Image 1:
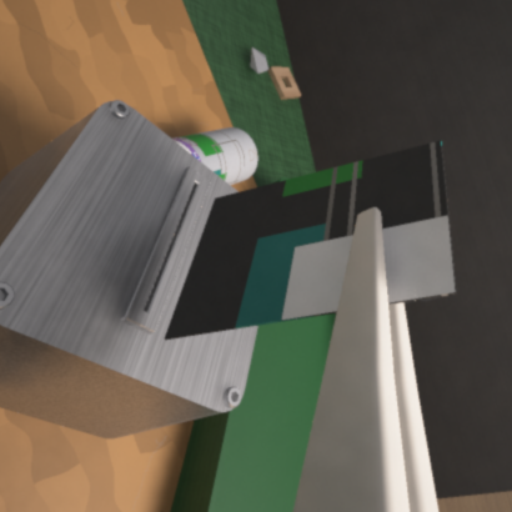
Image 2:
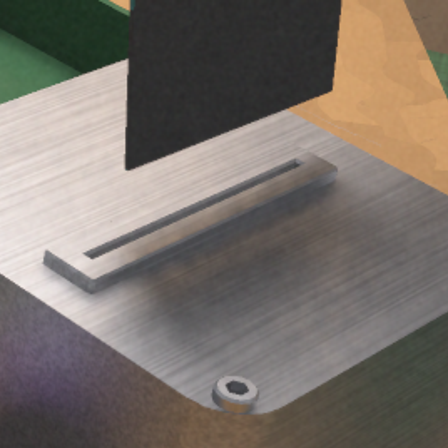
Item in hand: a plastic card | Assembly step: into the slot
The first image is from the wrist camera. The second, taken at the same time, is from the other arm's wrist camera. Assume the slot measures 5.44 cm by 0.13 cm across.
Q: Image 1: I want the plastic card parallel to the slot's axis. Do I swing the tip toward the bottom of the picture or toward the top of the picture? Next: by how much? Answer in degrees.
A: down, 10°
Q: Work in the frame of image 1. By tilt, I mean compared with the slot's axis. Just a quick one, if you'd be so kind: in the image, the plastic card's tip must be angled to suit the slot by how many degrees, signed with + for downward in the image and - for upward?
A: +10°
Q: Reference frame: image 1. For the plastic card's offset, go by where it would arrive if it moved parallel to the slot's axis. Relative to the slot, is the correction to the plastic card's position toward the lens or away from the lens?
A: Away from the lens
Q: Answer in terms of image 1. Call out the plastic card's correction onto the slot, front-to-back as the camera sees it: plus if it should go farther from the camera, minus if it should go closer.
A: +6 mm
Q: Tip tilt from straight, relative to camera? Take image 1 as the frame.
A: 7° toward the camera.
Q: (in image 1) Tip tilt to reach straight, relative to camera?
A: 7° away from the camera.
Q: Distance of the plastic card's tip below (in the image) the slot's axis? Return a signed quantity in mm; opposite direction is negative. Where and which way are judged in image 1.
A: 9
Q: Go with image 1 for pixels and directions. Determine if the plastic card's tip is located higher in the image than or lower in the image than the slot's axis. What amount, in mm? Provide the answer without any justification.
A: lower, 9 mm
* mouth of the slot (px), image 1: (174, 239)
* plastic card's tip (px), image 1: (192, 260)
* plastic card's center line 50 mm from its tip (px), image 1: (330, 231)
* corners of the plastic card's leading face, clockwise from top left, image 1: (213, 200), (214, 202), (167, 335), (165, 334)
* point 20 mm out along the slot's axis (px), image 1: (214, 219)
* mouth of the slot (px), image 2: (199, 205)
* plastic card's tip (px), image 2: (234, 129)
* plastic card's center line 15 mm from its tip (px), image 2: (240, 36)
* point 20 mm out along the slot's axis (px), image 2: (226, 93)
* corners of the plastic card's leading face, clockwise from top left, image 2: (130, 168), (323, 92), (327, 93), (134, 169)
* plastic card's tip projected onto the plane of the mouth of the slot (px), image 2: (221, 179)
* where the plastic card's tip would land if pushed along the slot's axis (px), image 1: (174, 269)
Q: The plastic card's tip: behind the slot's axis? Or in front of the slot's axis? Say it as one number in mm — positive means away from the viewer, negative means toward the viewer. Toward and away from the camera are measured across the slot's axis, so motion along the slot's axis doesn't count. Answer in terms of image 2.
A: 10
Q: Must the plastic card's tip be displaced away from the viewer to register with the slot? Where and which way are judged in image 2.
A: no
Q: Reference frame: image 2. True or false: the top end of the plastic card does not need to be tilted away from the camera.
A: True
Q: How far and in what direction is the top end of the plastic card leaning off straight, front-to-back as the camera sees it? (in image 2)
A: 8° away from the camera
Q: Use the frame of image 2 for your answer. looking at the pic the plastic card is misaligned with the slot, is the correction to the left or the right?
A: to the left
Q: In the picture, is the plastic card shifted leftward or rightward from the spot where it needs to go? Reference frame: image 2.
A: It's shifted rightward.
